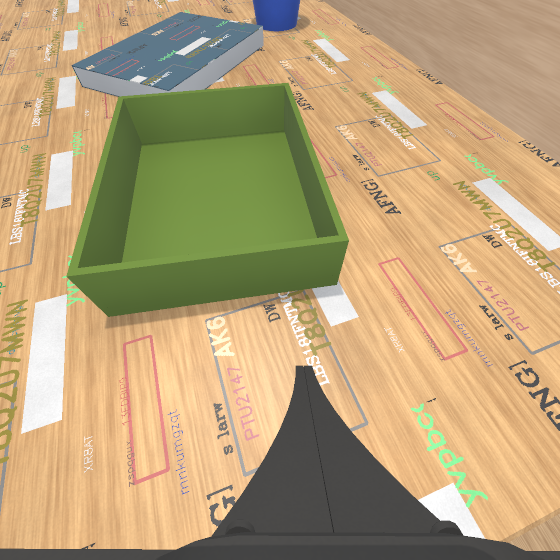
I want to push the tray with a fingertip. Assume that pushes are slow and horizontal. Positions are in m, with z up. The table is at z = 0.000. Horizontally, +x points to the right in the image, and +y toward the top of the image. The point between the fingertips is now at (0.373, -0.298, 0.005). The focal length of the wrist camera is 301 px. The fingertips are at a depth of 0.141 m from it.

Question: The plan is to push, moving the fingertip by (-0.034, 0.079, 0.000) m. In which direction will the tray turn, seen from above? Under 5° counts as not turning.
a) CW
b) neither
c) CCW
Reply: b
